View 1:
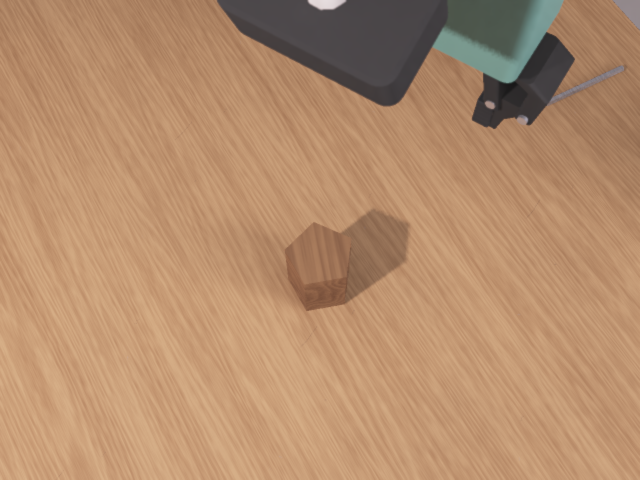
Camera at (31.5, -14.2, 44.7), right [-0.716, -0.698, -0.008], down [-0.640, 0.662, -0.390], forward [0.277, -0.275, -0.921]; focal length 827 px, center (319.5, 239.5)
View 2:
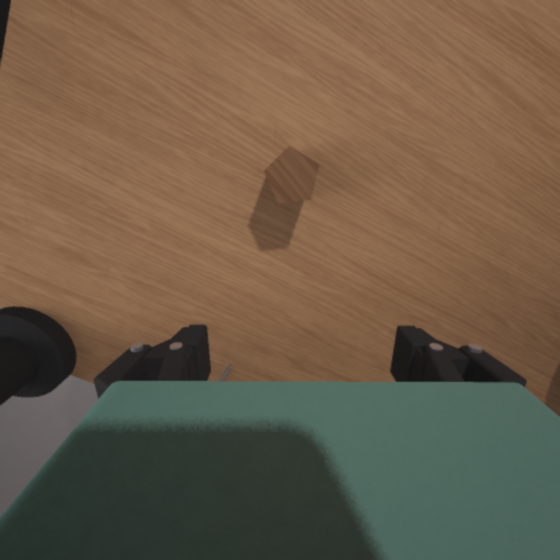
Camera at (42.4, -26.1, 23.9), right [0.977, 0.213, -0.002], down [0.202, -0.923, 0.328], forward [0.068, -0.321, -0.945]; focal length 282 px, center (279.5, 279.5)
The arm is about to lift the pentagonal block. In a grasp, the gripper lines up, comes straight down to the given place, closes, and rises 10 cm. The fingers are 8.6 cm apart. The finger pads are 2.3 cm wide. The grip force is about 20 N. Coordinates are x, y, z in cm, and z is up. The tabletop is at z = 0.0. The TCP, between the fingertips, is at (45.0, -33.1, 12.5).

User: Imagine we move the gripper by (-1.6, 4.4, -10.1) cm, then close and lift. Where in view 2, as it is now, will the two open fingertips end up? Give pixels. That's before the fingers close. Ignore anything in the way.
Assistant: (227, 219) and (341, 220)

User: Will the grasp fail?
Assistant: Yes.

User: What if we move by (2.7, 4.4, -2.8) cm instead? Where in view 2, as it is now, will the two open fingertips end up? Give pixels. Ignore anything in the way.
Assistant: (284, 257) and (450, 257)

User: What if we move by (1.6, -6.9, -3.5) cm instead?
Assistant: (232, 410) and (360, 411)

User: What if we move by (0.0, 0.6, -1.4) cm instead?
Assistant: (217, 324) and (386, 325)

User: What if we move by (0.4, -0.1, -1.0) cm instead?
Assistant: (222, 339) and (392, 340)
